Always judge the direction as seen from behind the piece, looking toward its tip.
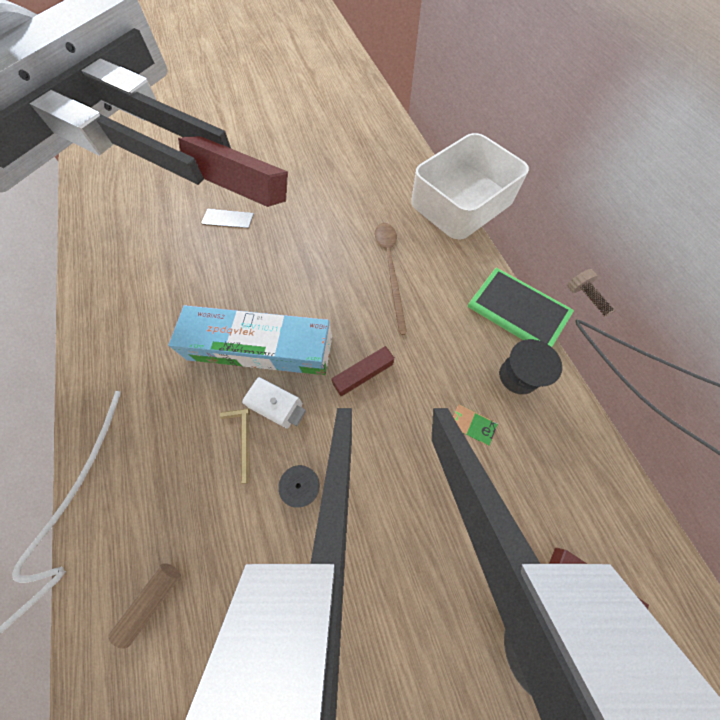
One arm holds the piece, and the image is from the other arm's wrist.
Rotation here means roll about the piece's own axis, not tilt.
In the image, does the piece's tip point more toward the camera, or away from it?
Toward
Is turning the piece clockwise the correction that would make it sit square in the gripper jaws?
Yes
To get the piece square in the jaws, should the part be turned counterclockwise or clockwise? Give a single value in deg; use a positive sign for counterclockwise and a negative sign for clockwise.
-28
